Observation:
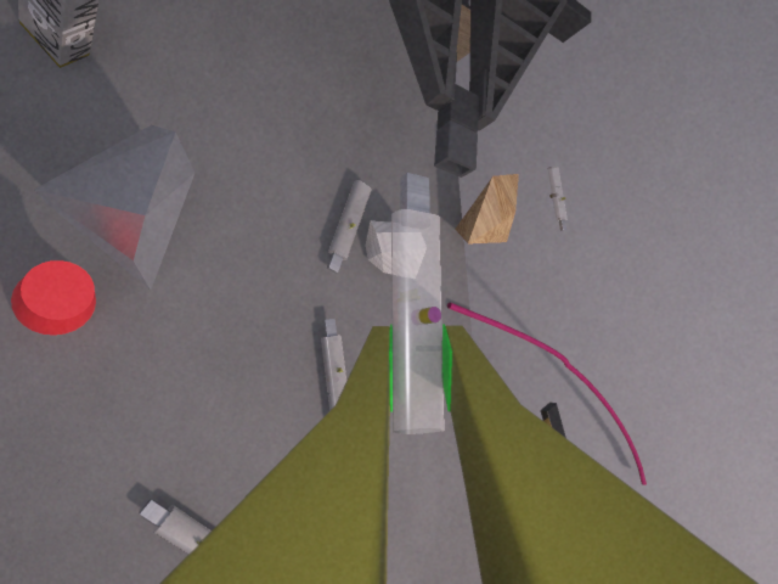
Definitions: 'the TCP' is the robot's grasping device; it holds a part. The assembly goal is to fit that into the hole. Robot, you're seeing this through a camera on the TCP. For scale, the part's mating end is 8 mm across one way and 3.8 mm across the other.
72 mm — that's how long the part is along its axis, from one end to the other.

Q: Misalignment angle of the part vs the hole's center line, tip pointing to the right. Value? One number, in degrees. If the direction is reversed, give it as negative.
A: -5

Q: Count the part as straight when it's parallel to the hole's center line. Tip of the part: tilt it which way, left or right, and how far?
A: 5° to the right

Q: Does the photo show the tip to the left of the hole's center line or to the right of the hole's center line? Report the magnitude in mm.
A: 12.1 mm left

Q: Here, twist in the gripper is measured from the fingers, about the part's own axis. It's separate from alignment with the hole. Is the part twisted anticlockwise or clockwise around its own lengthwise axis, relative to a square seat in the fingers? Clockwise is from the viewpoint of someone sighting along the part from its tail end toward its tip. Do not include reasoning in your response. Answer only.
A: Clockwise

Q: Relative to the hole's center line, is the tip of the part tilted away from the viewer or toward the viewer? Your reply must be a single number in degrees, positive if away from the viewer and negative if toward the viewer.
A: -4

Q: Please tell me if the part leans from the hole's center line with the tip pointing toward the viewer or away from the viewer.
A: Toward

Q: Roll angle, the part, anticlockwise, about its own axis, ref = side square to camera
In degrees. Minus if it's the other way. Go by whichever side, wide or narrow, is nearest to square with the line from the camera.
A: -34

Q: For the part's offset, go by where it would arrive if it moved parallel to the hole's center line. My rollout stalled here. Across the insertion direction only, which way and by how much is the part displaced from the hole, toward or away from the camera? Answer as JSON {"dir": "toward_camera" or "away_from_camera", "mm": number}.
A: {"dir": "toward_camera", "mm": 12.0}

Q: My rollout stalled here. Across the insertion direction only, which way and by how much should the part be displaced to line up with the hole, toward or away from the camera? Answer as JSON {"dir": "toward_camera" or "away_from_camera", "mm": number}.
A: {"dir": "away_from_camera", "mm": 12.0}
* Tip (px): (414, 177)
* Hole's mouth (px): (455, 167)
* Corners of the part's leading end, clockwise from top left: (400, 177), (407, 172), (429, 177), (422, 182)
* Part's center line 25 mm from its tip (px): (416, 260)
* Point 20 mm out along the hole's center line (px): (451, 225)
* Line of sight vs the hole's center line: 61°
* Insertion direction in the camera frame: [0.09, -0.97, 0.23]
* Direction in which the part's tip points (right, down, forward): [-0.01, -0.99, 0.16]
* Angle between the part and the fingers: 63°
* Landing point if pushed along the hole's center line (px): (417, 145)
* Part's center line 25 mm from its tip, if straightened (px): (408, 258)
